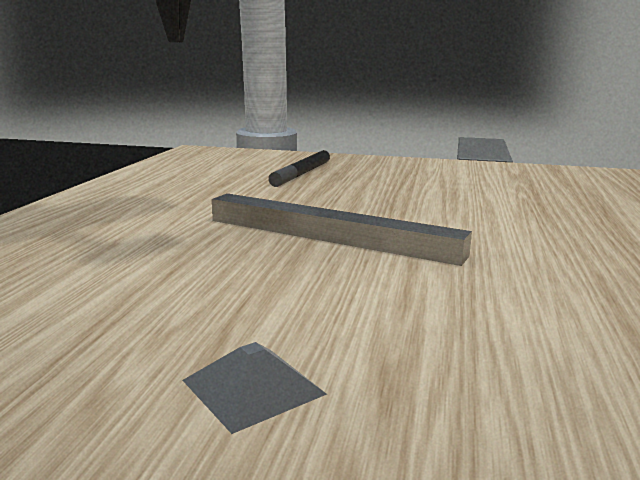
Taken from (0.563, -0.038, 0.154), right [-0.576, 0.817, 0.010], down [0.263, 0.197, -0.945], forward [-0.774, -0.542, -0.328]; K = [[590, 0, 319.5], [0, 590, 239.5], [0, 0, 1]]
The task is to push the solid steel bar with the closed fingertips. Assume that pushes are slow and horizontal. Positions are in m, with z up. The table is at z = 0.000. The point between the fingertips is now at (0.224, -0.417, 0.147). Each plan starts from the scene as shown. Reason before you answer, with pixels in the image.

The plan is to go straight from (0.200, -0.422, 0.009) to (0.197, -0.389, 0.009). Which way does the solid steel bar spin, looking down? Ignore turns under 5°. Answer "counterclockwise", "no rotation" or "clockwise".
Center of mass: (331, 225)
Path: (202, 202) to (231, 207)
The line of the push goes through the center of mass.
That leaves almost no lever to turn it.
Answer: no rotation

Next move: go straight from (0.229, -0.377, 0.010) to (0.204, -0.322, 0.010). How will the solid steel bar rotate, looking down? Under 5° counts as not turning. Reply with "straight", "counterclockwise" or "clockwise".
Center of mass: (331, 225)
Path: (215, 218) to (286, 222)
The line of the push goes through the center of mass.
That leaves almost no lever to turn it.
Answer: straight

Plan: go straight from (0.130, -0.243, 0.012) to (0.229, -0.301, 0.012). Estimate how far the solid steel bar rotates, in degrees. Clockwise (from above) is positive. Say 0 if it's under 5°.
Center of mass: (331, 225)
Path: (416, 215) to (287, 232)
Looking along the push, its line passes 0.010 m left of the center of mass.
Pushing on the left turns it clockwise.
Answer: 24

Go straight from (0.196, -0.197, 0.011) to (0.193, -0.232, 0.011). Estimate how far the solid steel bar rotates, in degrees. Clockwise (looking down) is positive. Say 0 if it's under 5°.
Center of mass: (331, 225)
Path: (432, 251) to (390, 240)
The line of the push goes through the center of mass.
That leaves almost no lever to turn it.
Answer: 0
